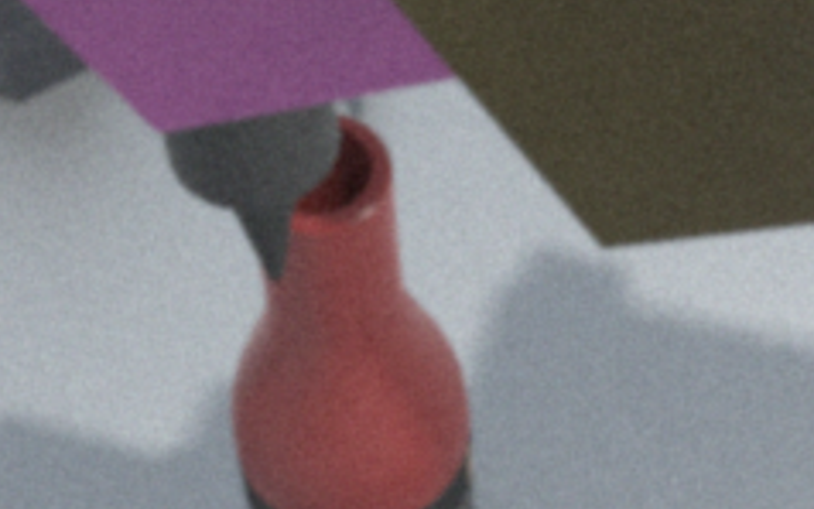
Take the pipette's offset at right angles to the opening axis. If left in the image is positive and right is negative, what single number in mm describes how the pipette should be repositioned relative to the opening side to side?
-5 mm
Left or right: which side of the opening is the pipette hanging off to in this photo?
left
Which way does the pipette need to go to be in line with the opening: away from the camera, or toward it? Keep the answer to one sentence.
It needs to go away from the camera.
